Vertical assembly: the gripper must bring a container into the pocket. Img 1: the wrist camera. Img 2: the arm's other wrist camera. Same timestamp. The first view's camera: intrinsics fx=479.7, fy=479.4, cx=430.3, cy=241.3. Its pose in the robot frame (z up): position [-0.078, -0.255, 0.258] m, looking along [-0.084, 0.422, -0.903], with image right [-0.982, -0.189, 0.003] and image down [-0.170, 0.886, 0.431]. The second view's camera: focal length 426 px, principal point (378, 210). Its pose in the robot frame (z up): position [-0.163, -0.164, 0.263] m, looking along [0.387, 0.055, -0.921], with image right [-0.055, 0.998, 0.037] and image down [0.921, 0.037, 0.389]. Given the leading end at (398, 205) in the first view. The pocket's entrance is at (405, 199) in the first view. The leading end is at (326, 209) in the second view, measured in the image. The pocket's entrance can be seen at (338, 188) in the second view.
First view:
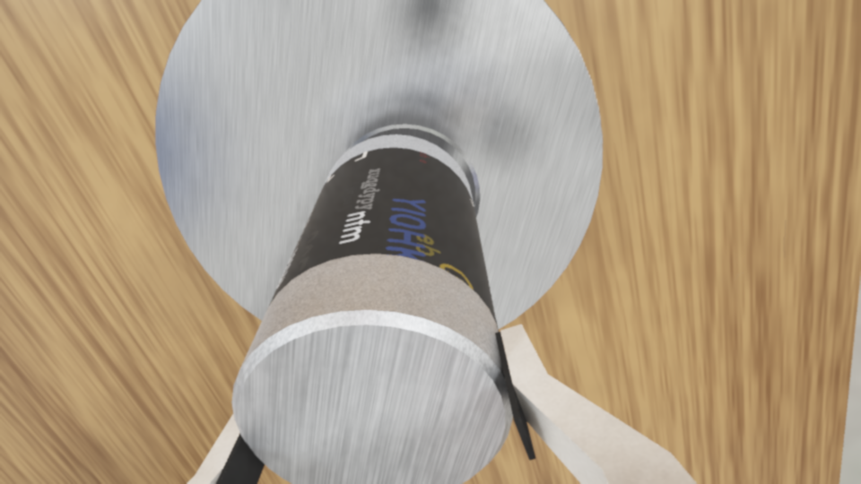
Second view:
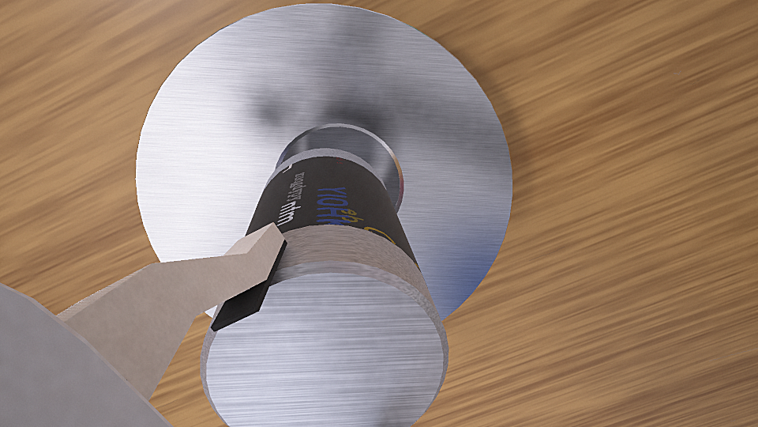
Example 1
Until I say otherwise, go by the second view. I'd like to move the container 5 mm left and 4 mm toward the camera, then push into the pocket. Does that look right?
Not yet. That move goes the wrong way. Swing the container's rear end 4° left, pivoting on its leading end. Move the container 5 mm right and 4 mm toward the camera. Then push it straight in.
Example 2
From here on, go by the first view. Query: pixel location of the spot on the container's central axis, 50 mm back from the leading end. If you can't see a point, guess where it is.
(391, 268)
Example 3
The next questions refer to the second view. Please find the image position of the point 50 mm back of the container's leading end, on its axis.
(326, 256)
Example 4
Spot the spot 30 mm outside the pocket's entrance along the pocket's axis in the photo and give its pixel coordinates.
(336, 209)
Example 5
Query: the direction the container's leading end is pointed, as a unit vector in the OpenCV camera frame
[-0.12, -0.37, 0.92]
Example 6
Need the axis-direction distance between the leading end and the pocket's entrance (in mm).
23 mm
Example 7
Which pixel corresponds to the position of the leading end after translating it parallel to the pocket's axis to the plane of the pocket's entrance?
(329, 193)
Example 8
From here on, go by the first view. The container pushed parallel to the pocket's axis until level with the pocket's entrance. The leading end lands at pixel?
(401, 187)
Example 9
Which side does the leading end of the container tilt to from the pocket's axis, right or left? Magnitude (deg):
Left, 1°
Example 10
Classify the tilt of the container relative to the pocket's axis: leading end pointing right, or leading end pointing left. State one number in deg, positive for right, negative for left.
-1
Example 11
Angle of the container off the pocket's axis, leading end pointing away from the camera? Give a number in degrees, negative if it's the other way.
-5
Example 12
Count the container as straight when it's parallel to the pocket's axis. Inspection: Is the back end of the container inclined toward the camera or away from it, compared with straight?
The back end is inclined 5° away from the camera.
